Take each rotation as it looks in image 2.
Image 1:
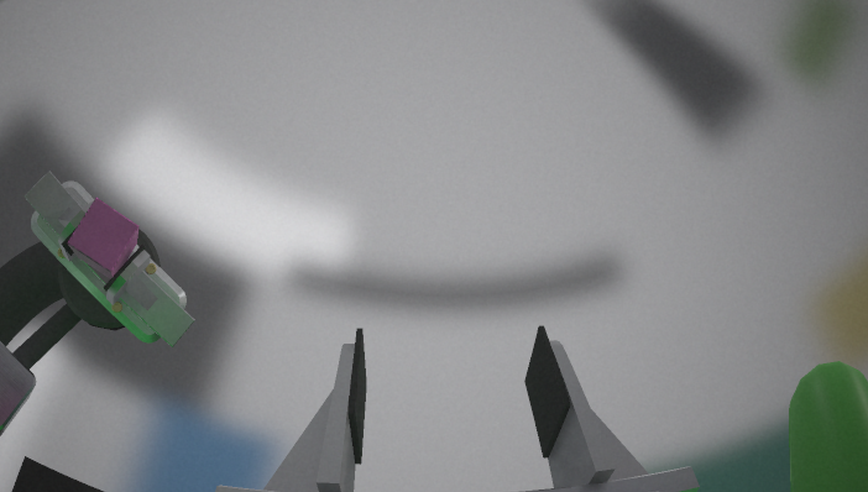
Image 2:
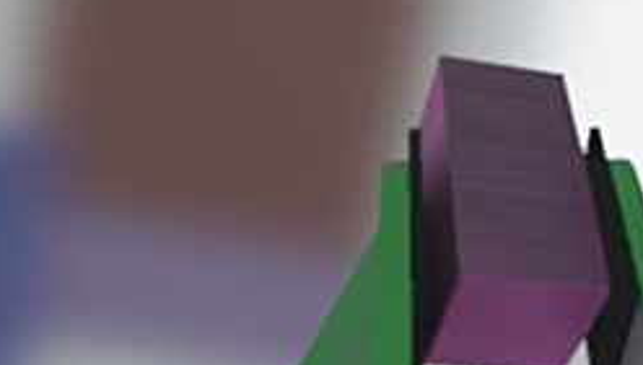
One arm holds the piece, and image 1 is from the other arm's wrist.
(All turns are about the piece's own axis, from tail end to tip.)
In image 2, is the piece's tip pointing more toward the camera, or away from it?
Away

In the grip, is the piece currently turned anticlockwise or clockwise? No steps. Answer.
Clockwise

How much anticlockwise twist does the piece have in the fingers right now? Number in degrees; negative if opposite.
-12
